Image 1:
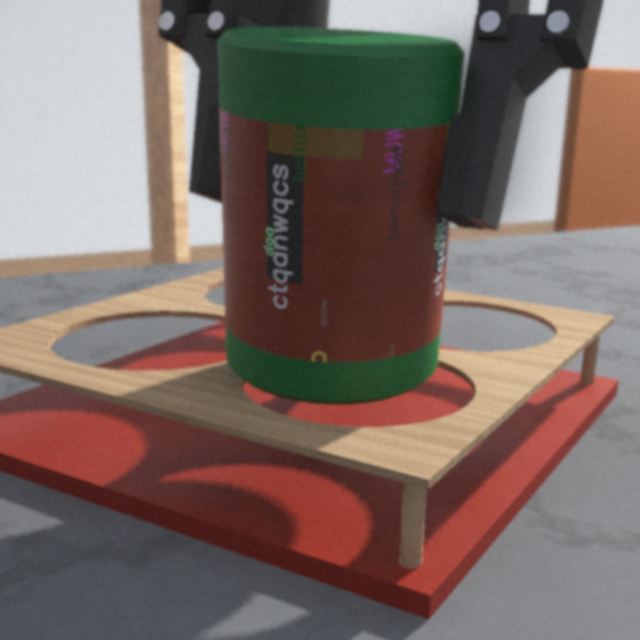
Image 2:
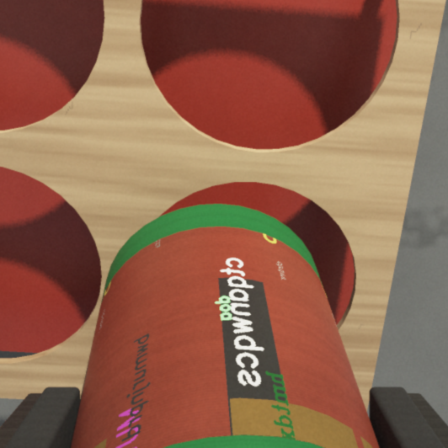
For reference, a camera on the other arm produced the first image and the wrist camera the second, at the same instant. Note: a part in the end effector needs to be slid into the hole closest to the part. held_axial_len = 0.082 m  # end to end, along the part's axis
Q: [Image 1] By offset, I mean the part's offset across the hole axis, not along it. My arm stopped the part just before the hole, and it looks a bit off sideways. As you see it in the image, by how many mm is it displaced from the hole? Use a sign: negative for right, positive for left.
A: +7.5 mm

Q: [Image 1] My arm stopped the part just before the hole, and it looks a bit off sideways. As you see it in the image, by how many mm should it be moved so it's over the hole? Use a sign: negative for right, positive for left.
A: -7.5 mm

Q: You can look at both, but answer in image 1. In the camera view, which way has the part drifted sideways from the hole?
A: To the left

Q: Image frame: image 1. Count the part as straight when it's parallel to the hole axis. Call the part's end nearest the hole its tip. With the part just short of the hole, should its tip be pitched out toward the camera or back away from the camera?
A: Out toward the camera

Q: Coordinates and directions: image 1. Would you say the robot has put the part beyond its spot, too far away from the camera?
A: Yes

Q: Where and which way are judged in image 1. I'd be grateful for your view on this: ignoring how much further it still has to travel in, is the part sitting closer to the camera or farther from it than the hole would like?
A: farther

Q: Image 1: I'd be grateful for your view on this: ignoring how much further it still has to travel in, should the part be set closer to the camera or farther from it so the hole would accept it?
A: closer
